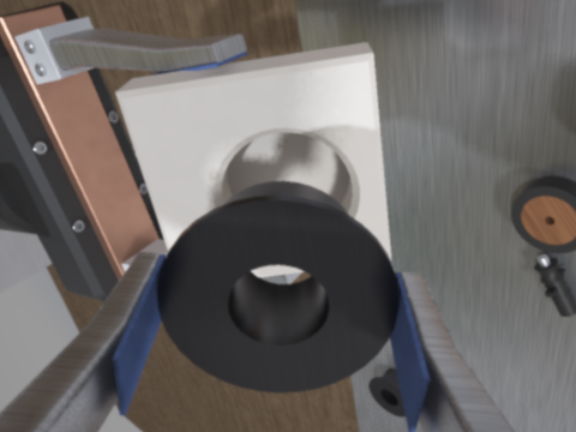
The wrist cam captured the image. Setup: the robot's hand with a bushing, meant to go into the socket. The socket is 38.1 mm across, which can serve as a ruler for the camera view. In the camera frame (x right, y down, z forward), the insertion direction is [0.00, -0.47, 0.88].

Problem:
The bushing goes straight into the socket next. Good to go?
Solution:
Yes. It's lined up and straight, so guide it straight in.
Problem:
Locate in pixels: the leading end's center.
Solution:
[283, 249]
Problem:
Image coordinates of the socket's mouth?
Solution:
[287, 197]
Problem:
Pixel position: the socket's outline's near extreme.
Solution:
[291, 135]
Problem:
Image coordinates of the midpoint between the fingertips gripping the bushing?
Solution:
[280, 288]
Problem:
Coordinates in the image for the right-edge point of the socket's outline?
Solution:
[352, 202]
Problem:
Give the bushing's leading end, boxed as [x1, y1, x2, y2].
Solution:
[207, 181, 358, 308]
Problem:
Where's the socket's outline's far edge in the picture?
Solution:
[282, 252]
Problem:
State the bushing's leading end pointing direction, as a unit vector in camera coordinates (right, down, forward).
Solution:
[0.00, -0.47, 0.88]
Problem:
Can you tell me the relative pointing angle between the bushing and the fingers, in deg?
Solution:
0°
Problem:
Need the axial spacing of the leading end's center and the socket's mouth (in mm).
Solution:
27.0 mm
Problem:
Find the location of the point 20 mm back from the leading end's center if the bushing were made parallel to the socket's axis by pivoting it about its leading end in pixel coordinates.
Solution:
[279, 302]
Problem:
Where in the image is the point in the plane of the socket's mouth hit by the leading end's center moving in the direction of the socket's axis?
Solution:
[287, 198]
